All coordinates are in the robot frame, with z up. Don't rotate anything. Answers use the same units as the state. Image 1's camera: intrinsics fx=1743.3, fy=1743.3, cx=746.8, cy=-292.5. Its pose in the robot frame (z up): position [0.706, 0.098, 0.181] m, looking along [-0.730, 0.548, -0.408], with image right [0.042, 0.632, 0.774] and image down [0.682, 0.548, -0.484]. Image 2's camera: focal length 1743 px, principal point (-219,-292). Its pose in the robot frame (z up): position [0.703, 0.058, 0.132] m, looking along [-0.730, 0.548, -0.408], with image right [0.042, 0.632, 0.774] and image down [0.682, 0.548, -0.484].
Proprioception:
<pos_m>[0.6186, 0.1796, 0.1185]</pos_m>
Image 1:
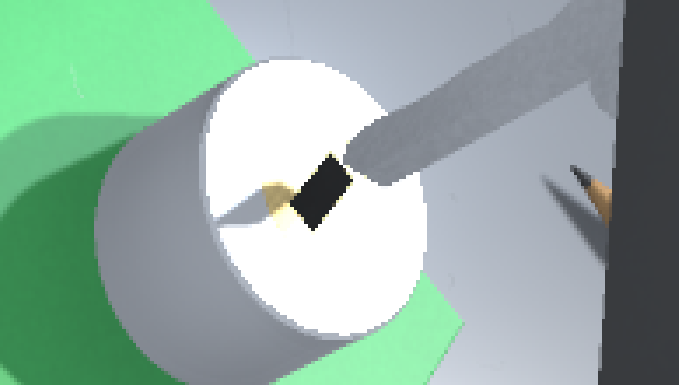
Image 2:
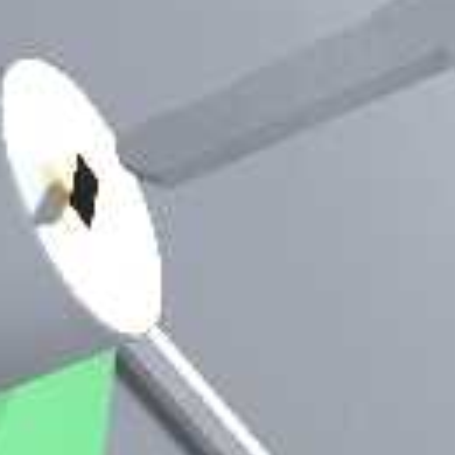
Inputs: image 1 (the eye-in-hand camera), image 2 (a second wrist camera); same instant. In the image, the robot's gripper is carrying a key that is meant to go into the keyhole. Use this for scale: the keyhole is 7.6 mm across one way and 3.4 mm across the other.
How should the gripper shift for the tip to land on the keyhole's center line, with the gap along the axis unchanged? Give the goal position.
[0.6195, 0.1800, 0.1185]
